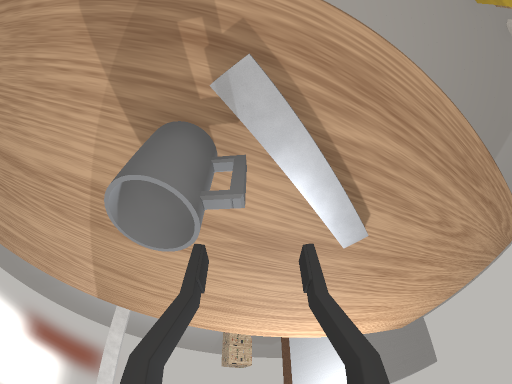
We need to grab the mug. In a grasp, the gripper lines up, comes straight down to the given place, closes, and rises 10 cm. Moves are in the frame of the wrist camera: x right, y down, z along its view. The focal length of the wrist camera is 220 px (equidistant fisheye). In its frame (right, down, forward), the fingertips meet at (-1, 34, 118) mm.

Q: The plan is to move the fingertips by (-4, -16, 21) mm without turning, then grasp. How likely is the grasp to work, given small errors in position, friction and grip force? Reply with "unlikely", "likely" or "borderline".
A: unlikely
